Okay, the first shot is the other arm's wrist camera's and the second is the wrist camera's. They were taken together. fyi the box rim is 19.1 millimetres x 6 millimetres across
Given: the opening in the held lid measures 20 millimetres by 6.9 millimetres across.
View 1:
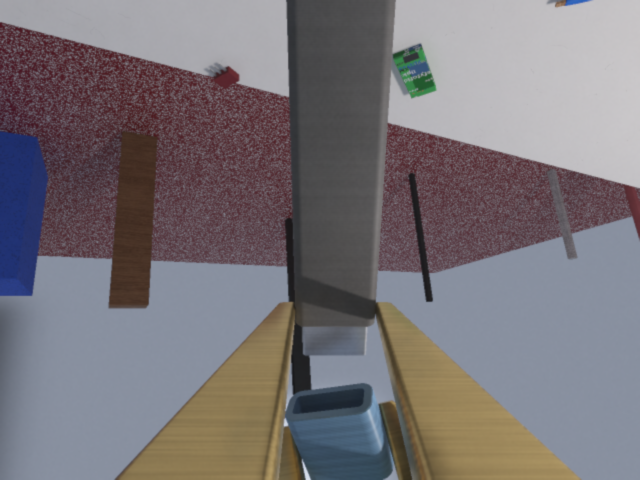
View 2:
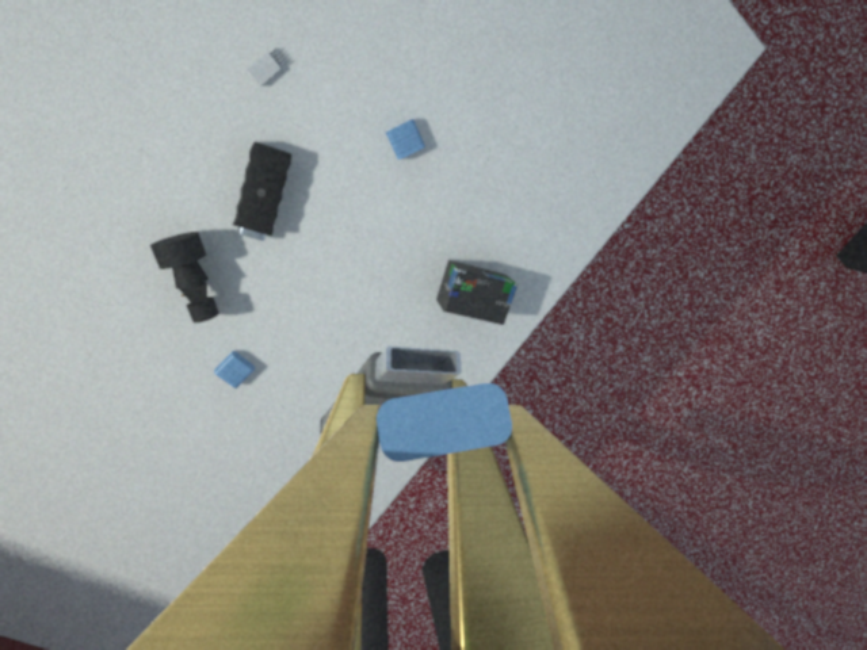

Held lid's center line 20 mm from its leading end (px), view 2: (443, 422)
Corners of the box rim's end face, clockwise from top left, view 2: (385, 345), (460, 351), (461, 374), (385, 370)
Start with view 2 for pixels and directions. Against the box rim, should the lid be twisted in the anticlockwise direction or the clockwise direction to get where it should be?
clockwise
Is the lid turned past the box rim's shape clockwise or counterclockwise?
counterclockwise
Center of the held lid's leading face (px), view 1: (328, 401)
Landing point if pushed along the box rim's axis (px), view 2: (434, 431)
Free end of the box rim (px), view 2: (424, 360)
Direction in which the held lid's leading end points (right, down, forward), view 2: [-0.02, 0.24, 0.97]
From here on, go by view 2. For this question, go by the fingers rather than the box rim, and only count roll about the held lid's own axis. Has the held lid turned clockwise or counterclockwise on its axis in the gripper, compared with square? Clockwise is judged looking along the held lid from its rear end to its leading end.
Counterclockwise
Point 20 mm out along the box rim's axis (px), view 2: (452, 335)
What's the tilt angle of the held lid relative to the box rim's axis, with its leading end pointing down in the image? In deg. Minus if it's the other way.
-6
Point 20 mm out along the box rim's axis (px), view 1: (333, 397)
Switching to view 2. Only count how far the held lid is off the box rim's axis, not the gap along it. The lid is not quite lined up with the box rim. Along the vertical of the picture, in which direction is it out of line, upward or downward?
Downward
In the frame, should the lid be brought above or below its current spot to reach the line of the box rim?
Above
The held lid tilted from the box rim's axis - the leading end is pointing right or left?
Right
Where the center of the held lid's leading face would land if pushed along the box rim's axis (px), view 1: (328, 390)
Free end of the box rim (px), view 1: (334, 348)
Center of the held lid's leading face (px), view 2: (440, 428)
